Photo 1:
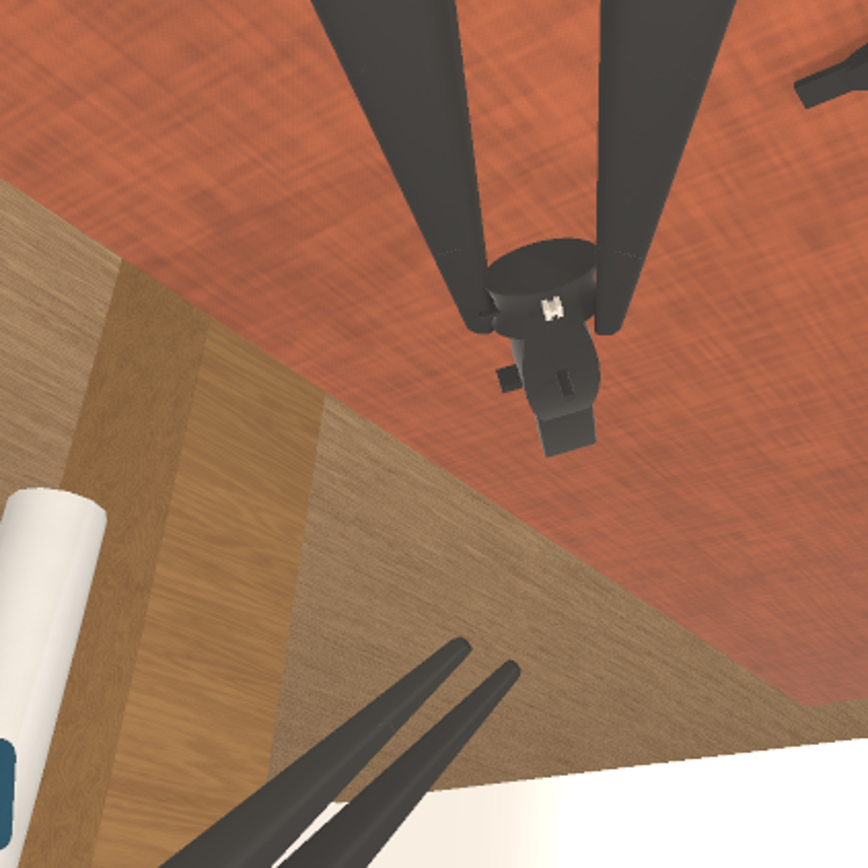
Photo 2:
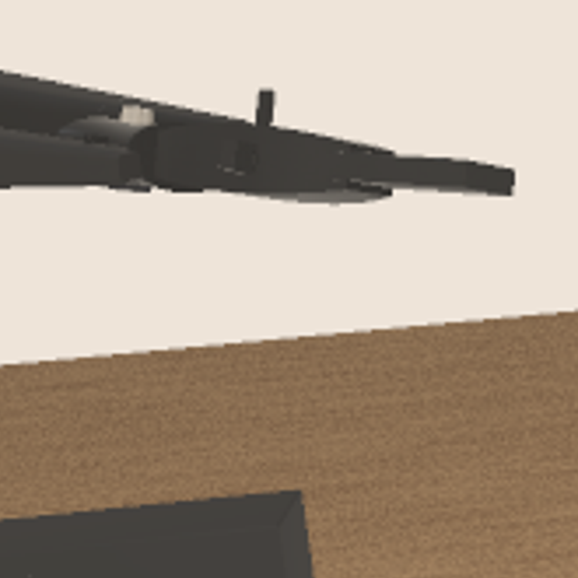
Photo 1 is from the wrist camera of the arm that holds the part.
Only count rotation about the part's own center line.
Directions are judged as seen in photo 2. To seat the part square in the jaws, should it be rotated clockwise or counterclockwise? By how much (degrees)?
counterclockwise, 17 degrees
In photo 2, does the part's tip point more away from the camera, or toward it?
toward
